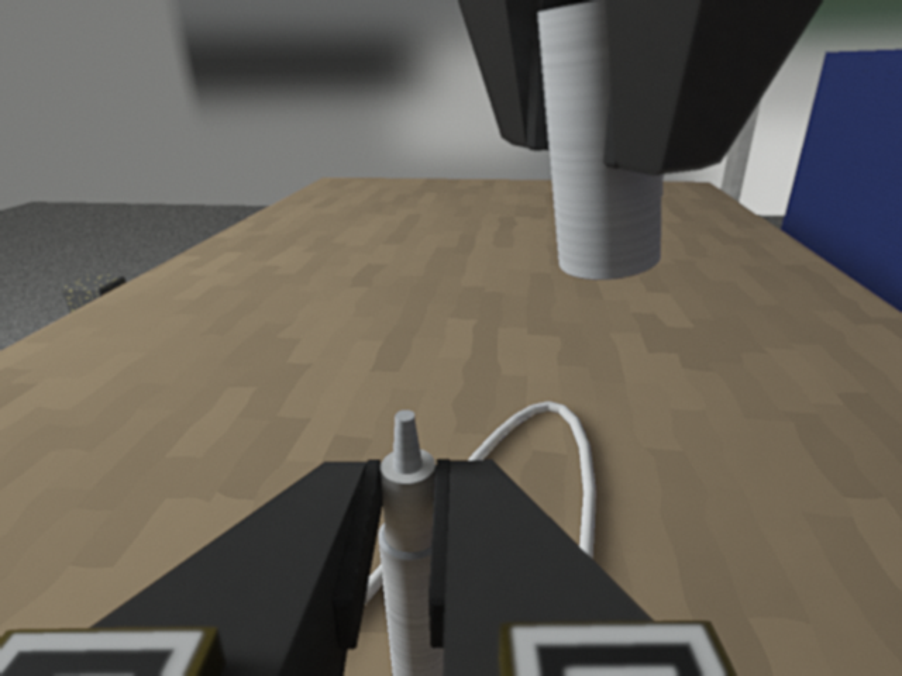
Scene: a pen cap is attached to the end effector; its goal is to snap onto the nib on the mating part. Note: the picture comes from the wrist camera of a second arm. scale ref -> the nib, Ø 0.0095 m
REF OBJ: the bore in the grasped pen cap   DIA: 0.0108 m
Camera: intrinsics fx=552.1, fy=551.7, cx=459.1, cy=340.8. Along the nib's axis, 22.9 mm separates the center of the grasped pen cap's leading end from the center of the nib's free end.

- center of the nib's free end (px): x=404, y=415
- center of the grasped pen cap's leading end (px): x=609, y=260
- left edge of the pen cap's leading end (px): x=559, y=266
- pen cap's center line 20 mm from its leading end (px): x=603, y=107
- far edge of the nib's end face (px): x=406, y=410
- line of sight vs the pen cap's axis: 67°
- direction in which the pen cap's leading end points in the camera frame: [0.16, 0.86, 0.48]
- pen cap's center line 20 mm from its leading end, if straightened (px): x=627, y=104
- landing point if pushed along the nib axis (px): x=593, y=400
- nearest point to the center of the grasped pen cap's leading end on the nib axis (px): x=395, y=271

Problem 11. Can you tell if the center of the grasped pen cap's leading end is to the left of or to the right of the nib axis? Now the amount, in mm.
29 mm right

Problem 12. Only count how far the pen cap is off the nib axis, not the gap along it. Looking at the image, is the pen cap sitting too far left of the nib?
No

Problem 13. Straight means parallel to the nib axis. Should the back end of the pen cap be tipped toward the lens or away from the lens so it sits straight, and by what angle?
Away from the lens, 3°

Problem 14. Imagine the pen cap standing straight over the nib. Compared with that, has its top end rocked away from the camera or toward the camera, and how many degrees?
Toward the camera, 3 degrees.

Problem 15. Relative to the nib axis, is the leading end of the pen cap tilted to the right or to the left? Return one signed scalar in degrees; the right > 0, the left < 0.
+9

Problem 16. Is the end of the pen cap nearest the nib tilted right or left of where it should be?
right

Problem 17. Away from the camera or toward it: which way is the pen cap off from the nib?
away

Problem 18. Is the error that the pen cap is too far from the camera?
Yes
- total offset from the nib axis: 30 mm
